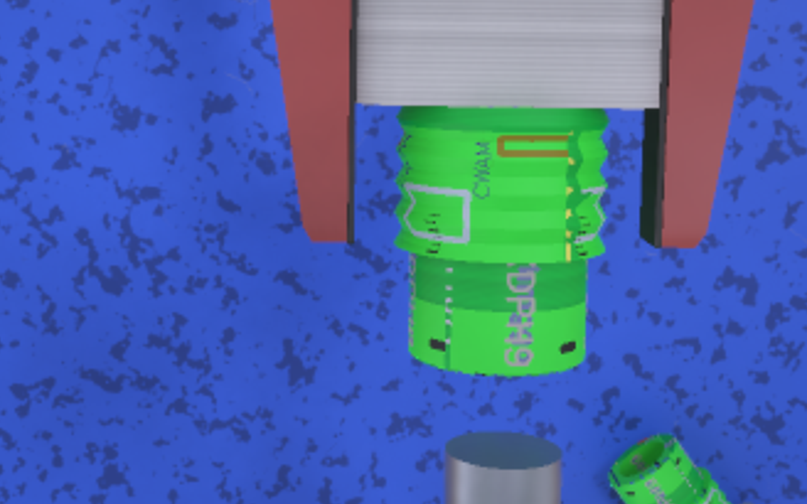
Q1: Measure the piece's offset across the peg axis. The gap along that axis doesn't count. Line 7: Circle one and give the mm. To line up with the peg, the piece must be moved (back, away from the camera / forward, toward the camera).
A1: Forward, toward the camera, 10.5 mm
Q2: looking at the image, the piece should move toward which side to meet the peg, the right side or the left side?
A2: the right side
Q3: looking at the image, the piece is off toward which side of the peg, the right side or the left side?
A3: the left side
